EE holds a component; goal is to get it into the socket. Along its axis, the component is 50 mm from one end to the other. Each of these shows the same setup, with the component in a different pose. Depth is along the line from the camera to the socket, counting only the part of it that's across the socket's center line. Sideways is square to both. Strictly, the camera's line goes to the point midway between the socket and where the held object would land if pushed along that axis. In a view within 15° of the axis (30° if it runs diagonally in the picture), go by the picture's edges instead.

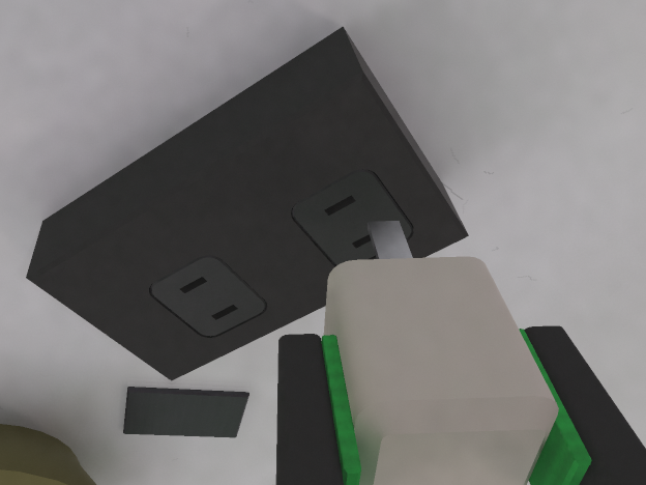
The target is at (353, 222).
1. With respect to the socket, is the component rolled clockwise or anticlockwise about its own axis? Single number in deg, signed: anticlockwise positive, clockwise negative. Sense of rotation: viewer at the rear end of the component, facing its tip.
-34
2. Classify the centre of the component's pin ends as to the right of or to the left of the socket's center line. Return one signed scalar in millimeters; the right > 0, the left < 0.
4
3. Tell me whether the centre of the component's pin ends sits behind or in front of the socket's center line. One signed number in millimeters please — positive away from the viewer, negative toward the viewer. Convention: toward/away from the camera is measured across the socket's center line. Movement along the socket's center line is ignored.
-1
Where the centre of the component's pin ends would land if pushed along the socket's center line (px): (368, 214)
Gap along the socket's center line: 10 mm

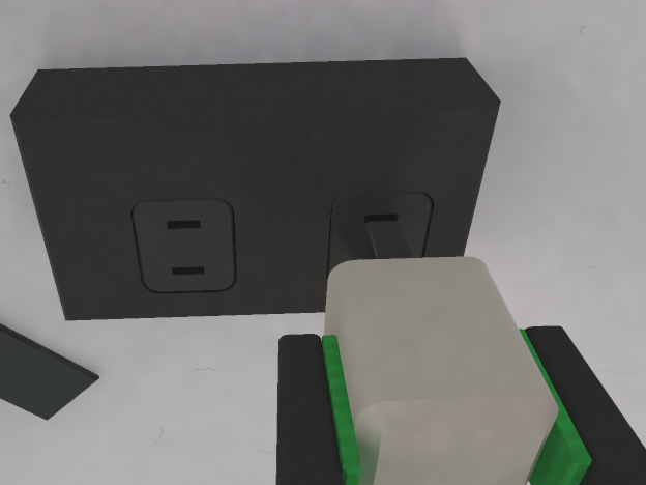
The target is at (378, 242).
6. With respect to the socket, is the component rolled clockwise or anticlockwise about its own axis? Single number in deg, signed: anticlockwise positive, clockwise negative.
0
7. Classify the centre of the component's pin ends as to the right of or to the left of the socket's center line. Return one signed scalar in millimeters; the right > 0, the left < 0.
0
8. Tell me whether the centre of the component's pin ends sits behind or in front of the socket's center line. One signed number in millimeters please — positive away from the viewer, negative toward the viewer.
0
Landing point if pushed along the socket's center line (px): (378, 242)
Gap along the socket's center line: 1 mm

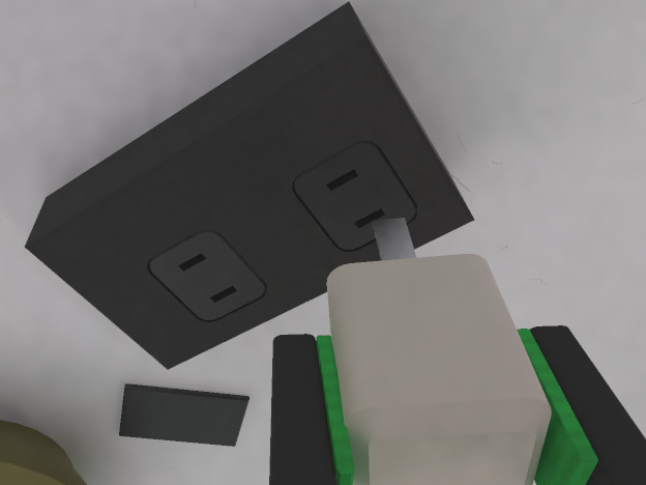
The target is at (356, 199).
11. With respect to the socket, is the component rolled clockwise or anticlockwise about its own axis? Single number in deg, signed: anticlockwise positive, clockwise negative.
-27
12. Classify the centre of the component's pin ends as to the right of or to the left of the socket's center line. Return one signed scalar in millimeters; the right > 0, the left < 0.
4
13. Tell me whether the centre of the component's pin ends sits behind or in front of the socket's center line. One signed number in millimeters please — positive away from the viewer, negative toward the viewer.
5
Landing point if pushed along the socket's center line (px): (377, 211)
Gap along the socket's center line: 12 mm

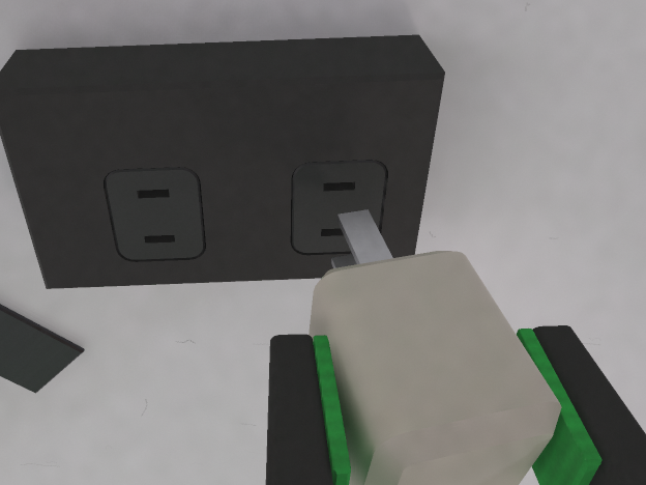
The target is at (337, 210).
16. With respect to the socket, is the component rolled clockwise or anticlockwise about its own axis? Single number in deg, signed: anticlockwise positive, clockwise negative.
-1
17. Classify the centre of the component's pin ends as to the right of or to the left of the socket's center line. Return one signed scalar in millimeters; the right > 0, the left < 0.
1
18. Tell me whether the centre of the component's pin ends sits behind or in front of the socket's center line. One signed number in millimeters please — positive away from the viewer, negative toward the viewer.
-3
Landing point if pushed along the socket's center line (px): (339, 199)
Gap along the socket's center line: 12 mm

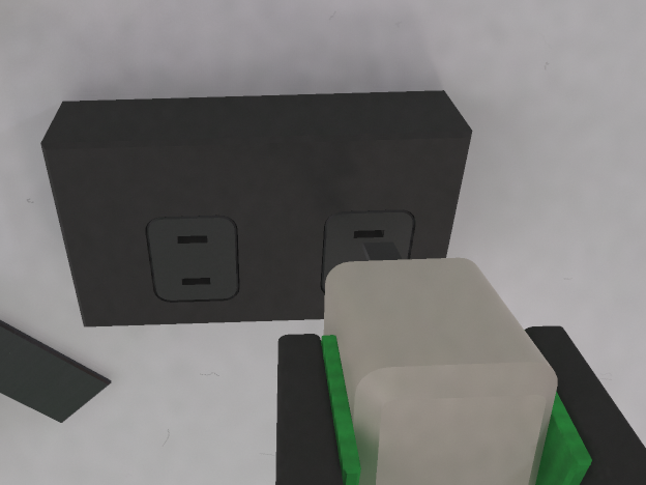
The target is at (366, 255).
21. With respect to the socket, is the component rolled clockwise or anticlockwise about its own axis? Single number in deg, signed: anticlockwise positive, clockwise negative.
0
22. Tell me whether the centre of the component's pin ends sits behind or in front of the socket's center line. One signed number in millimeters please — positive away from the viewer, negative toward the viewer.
-6
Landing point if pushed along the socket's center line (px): (365, 236)
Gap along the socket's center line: 12 mm

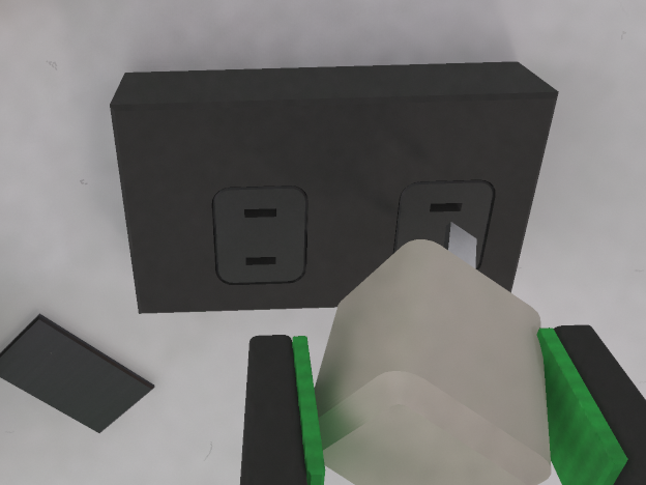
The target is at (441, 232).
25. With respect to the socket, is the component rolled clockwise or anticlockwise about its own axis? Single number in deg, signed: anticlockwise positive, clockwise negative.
-31
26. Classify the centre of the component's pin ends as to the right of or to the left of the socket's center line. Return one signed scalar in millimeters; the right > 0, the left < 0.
-2
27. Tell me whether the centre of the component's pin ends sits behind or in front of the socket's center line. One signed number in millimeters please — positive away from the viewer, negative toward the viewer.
-4
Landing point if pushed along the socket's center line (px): (426, 222)
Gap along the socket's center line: 10 mm

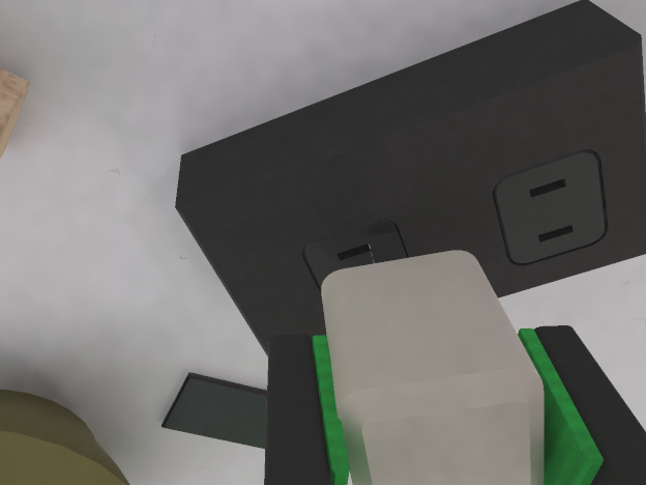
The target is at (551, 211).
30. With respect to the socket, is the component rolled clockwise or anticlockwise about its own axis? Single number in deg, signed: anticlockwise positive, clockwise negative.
-10
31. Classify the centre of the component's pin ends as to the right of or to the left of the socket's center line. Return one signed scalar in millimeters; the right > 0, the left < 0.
-34
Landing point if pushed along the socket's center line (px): (384, 256)
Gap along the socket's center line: 2 mm

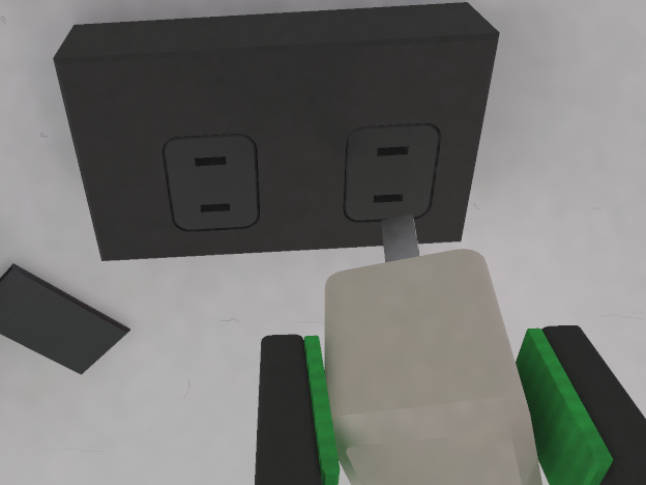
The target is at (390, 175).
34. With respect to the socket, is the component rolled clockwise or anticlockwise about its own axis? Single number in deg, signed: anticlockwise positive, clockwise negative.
18
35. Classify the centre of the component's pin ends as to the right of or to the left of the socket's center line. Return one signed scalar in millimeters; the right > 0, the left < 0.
-2
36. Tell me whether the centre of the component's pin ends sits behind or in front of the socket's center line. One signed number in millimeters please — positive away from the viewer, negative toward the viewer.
4
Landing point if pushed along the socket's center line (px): (385, 192)
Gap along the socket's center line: 18 mm
